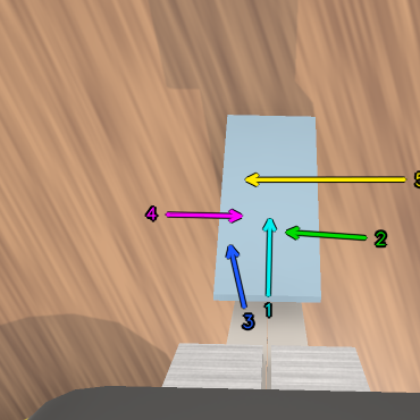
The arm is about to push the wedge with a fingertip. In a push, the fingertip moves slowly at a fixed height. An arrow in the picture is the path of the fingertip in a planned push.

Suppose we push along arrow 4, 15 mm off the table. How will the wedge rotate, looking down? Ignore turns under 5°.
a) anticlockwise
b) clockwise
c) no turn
c
